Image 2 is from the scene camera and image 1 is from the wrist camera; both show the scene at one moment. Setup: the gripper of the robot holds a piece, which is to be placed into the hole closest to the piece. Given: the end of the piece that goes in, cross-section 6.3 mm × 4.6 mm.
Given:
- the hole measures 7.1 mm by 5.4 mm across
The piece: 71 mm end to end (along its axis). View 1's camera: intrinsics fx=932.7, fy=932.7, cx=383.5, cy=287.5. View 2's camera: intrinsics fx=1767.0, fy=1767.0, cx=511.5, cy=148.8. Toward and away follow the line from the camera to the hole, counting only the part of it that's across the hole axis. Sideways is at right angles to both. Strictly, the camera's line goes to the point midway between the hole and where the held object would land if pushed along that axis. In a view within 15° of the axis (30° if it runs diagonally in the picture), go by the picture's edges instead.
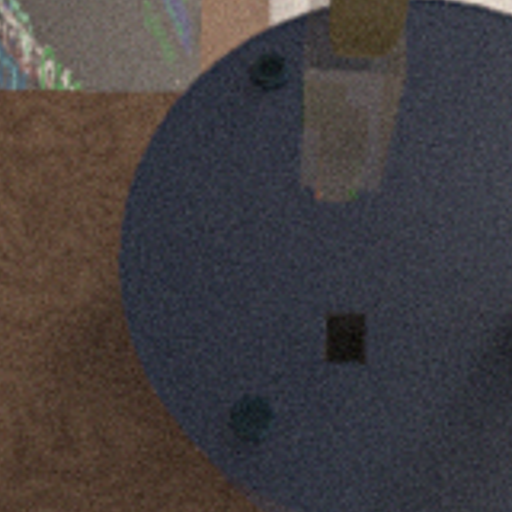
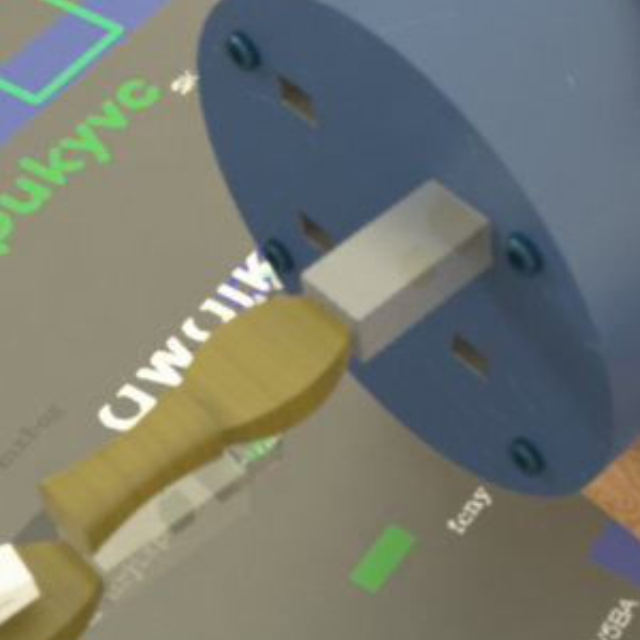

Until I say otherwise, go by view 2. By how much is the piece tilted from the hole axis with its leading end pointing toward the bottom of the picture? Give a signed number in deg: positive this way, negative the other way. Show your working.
Leading end at (268, 434)
30 mm back along its center line: (88, 562)
If it were straight, that would be at (91, 573)
The difference has a component of 9.5 px toward the top of the picture
At about 7.73 px/mm, that's 9.5 / 7.73 = 1.2 mm
Its rear end leans asin(1.2 / 30) = 2° that way, so its leading end points toward the bottom of the picture
Answer: +2

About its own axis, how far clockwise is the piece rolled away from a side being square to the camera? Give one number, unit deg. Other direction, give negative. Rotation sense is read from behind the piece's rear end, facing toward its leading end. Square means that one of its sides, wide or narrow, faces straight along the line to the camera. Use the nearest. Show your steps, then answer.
Across its leading end, its midline runs from (253, 421) to (283, 448)
Square to the camera, that would run from (255, 415) to (281, 453)
So it's rolled about 33° anticlockwise
Answer: -33

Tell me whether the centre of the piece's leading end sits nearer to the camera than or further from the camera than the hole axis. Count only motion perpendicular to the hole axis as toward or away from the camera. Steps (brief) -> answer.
View 2: leading end at (268, 434), hole at (469, 355)
View 1: leading end at (335, 178), hole at (344, 337)
Let g be the gap along the axis, d the offset away from view 2's camera, and s the offset downward in view 2
s ≈ -8.9 mm
In view 2 it looks 28.4 mm out along the axis: 0.91 g + 0.41 d + 0.01 s = 28.4
In view 1 it looks -0.1 mm across the axis (right is positive): -0.82 d - 0.57 s = -0.1
Solving: g = 28.5 mm, d = 6.3 mm
Answer: further

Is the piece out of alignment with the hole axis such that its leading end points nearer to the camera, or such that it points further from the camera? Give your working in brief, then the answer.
If it were straight, the piece would be seen about 72° from end-on
It's seen about 68° from end-on
Its rear end leans 72 - 68 = 4° nearer to the camera, so its leading end points further from the camera
Answer: further
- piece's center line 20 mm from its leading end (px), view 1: (348, 85)
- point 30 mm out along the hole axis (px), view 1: (340, 258)
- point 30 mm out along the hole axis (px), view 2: (310, 484)
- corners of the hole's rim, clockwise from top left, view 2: (451, 330), (486, 358), (487, 381), (453, 353)
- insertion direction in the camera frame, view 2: [0.70, -0.52, 0.49]
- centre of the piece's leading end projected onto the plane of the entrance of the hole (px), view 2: (417, 318)
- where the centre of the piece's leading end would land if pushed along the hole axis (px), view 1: (340, 266)
